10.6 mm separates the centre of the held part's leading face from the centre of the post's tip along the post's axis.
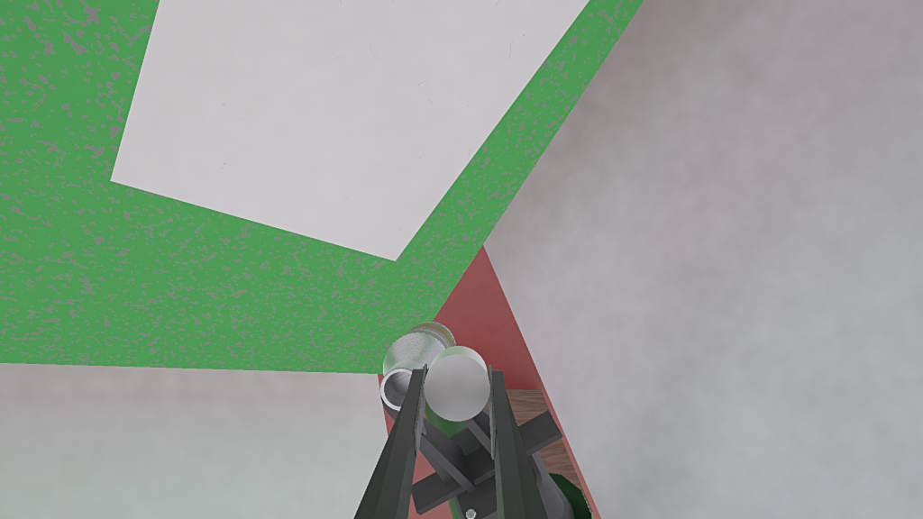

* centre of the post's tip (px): [401, 389]
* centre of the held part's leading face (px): [458, 375]
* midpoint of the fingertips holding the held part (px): [457, 376]
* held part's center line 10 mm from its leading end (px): [457, 381]
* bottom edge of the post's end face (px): [401, 410]
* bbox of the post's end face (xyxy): [380, 367, 422, 410]
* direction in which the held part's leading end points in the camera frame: [0.01, 0.04, 1.00]
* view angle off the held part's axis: 12°
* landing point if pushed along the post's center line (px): [459, 369]
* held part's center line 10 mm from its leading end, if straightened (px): [456, 381]
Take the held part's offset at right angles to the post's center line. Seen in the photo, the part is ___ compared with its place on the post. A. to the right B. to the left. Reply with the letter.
A
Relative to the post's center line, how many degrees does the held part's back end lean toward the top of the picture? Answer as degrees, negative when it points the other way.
0
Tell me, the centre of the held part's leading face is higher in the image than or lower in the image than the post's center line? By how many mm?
higher, 7.4 mm
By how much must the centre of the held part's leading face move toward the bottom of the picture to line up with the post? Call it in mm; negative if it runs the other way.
7.4
